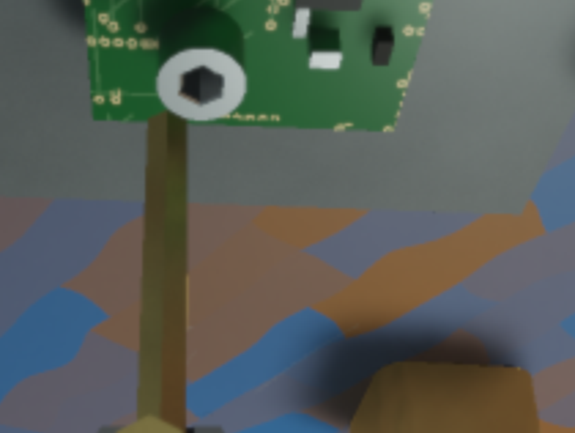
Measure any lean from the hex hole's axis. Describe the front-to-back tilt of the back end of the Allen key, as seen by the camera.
Leaning toward the camera
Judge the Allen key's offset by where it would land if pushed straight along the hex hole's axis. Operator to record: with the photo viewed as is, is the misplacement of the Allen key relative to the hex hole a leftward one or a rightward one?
Leftward
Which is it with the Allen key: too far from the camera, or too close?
Too close to the camera, 2.0 mm.
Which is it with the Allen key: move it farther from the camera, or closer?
Move it farther from the camera, 2.0 mm.
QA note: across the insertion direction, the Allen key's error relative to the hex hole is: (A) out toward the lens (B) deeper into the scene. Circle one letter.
A
